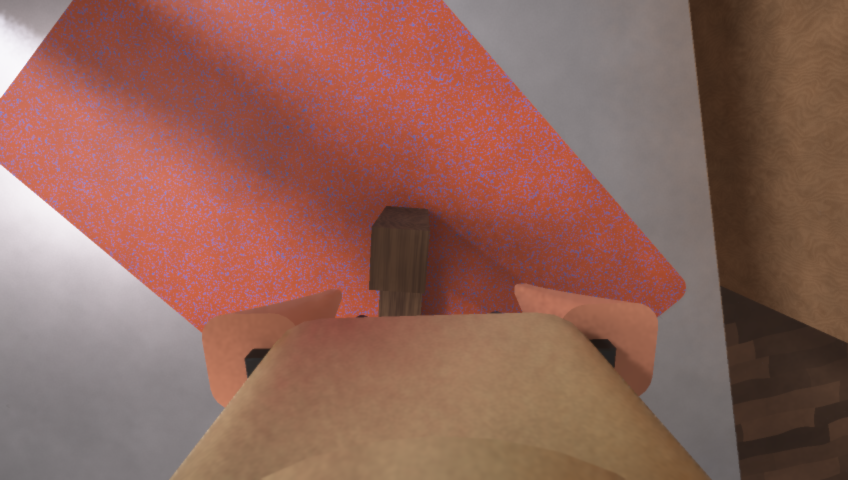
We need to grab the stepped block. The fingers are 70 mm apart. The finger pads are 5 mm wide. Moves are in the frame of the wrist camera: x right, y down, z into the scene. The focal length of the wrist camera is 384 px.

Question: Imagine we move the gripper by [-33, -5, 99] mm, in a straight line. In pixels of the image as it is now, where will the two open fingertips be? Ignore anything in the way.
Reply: [324, 265] and [429, 262]

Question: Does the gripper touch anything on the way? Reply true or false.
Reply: true

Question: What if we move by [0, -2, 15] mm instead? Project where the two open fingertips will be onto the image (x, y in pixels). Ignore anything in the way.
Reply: [348, 284] and [506, 280]

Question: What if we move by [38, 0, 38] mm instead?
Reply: [433, 284] and [572, 280]

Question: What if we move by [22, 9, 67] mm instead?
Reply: [405, 293] and [525, 289]

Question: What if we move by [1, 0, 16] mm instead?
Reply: [352, 289] and [508, 285]

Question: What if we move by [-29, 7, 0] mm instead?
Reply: [269, 310] and [442, 305]

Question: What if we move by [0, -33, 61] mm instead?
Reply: [365, 220] and [488, 216]

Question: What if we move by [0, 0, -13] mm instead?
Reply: [334, 299] and [522, 294]
